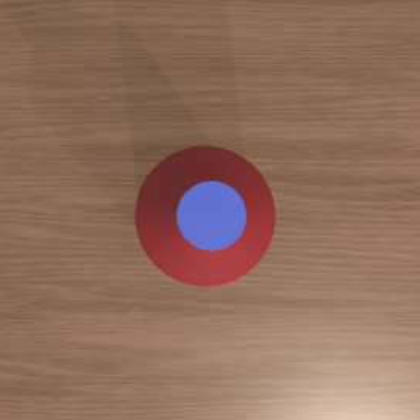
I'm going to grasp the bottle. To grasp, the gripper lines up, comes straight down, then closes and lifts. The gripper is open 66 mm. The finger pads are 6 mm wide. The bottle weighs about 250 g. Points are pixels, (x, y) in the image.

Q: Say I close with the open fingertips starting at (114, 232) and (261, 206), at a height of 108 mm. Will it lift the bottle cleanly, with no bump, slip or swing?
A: Yes.
